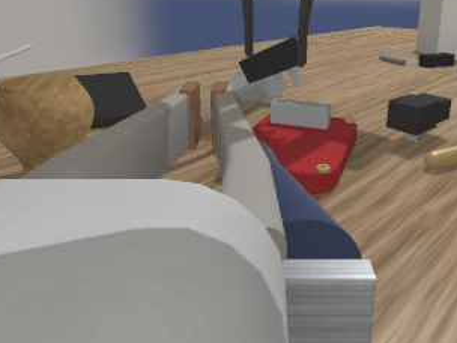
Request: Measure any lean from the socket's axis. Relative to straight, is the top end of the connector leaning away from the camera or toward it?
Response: It leans 6 degrees away from the camera.

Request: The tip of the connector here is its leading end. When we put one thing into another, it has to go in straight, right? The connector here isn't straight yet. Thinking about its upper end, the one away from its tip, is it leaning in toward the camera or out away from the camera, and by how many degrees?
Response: Out away from the camera, 6 degrees.

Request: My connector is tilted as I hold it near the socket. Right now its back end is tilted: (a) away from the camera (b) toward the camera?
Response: a

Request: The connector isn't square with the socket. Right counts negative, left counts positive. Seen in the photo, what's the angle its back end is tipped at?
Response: 26°

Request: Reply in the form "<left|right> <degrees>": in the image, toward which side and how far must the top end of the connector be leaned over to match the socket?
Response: right 26

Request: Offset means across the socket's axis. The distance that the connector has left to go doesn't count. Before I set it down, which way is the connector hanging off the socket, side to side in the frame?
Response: Left
